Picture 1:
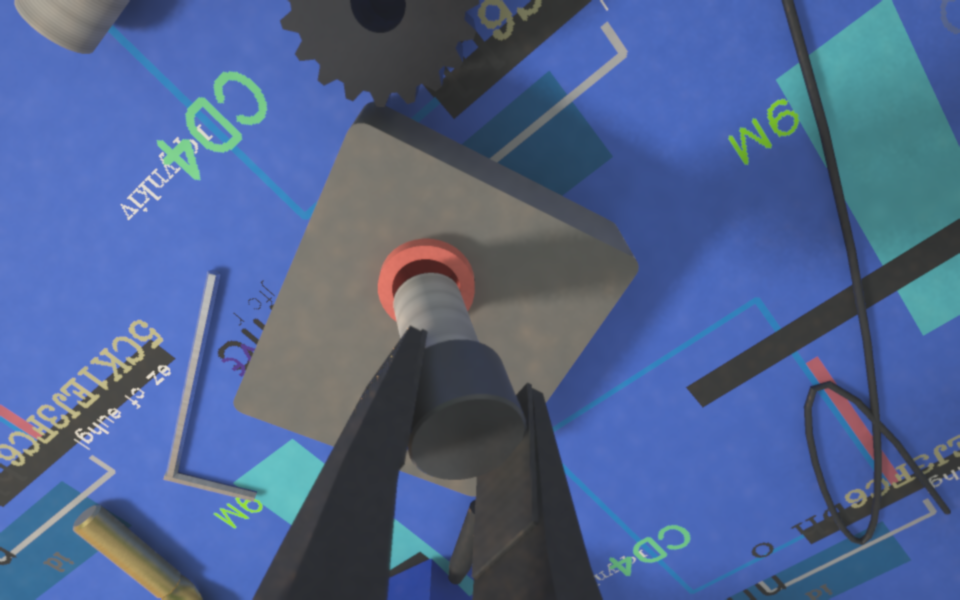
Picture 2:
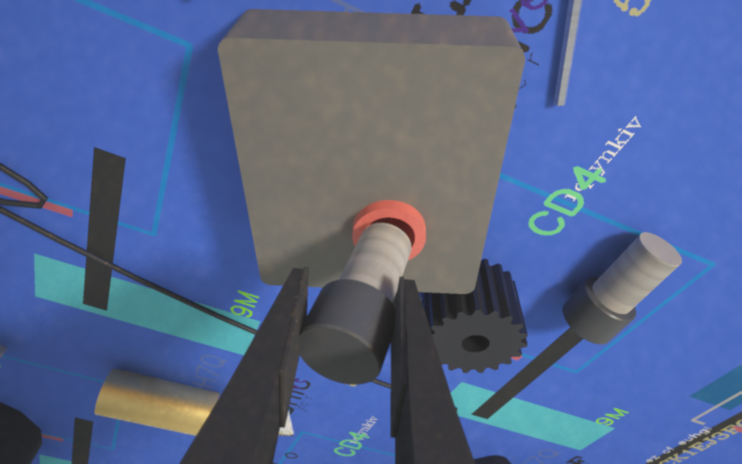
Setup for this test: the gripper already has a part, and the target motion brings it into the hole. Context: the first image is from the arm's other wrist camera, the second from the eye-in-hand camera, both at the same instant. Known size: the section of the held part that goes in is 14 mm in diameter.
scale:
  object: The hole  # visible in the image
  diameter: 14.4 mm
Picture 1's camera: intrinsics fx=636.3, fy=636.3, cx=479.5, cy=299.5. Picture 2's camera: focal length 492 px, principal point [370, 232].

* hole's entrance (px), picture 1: [426, 290]
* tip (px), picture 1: [427, 301]
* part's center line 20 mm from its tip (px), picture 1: [446, 365]
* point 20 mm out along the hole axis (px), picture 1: [421, 340]
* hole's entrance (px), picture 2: [388, 237]
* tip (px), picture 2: [385, 243]
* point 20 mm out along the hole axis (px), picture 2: [387, 291]
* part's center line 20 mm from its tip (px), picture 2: [363, 296]
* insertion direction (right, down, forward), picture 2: [0.05, -0.65, 0.76]
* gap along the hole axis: 3.3 mm
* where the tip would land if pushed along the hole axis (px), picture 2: [386, 235]
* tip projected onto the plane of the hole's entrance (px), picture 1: [428, 294]
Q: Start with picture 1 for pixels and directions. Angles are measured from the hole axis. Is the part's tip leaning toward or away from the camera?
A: It's leaning toward the camera.
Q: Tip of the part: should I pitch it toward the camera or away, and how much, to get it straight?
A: Away, 6°
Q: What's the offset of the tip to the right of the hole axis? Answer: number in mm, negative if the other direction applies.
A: +0.5
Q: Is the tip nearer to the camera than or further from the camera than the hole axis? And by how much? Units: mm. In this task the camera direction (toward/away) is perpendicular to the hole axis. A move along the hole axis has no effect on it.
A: further, 0.9 mm
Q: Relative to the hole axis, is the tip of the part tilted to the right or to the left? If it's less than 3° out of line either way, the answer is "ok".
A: left
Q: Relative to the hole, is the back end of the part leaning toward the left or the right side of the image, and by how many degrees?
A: Toward the right side, 13 degrees
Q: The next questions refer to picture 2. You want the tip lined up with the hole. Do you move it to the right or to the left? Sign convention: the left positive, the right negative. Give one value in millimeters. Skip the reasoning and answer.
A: -0.8
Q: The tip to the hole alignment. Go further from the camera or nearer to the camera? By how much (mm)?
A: further, 0.7 mm
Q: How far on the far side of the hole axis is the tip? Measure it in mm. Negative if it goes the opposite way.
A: -0.7
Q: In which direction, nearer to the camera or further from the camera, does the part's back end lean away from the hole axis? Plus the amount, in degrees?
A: nearer, 1°
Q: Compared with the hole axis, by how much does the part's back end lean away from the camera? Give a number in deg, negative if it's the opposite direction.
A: -1
